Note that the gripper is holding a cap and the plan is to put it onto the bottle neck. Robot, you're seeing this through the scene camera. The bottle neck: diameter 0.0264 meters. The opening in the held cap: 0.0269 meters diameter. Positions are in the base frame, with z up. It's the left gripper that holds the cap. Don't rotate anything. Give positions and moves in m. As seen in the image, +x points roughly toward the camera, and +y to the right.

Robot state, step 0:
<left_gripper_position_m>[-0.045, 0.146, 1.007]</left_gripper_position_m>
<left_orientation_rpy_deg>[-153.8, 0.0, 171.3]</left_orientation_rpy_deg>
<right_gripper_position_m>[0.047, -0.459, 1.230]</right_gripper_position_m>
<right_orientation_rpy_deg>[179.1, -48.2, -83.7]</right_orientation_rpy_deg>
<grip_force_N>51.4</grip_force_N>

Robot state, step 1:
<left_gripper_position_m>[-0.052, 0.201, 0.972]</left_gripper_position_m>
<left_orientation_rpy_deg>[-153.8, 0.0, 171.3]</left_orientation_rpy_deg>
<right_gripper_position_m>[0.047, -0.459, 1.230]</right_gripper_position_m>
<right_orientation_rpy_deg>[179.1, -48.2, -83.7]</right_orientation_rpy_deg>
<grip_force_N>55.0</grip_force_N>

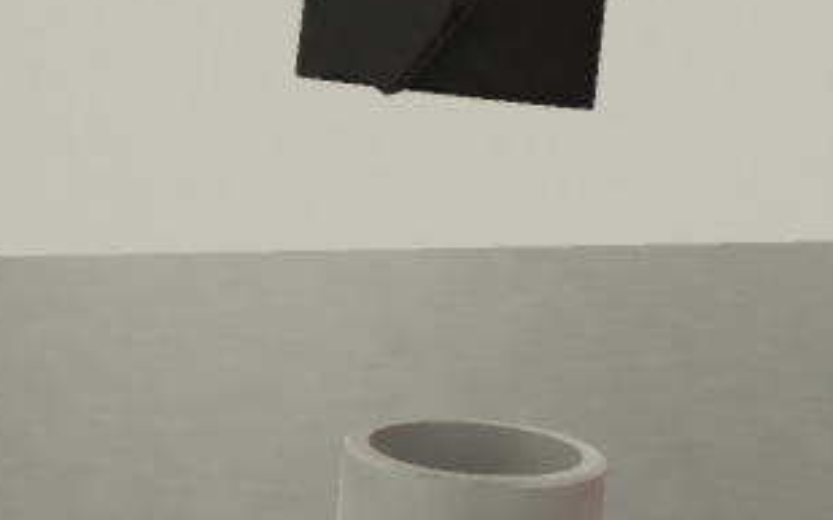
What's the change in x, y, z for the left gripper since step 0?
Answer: [-0.007, 0.055, -0.035]
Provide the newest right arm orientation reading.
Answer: [179.1, -48.2, -83.7]
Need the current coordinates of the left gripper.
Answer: [-0.052, 0.201, 0.972]
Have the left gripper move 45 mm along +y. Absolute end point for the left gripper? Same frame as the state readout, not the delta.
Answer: [-0.052, 0.246, 0.972]
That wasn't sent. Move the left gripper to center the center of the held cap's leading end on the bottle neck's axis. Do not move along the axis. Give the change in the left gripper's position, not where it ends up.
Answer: [-0.001, 0.006, 0.000]
